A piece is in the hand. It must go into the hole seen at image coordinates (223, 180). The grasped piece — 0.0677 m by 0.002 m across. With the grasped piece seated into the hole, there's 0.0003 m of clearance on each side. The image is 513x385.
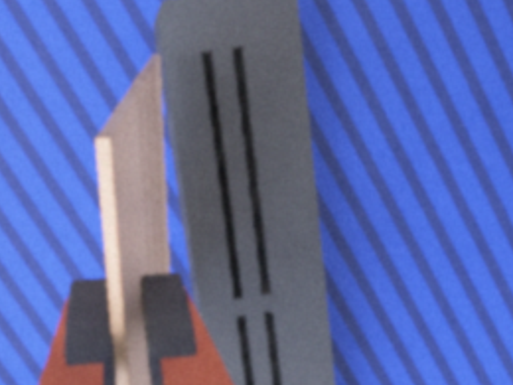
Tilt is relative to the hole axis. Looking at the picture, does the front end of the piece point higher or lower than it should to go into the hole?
higher

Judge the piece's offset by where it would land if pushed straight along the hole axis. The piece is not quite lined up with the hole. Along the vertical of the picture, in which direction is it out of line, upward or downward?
Downward

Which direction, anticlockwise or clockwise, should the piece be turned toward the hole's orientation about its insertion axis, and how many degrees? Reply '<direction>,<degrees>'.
anticlockwise,6

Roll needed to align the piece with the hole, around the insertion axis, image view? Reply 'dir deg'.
ccw 6

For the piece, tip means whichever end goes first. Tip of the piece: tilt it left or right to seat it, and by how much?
Left by 7°

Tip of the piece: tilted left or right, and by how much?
Right by 7°

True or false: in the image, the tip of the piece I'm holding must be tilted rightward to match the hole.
False

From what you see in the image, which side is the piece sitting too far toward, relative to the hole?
The left

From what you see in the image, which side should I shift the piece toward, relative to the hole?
The right
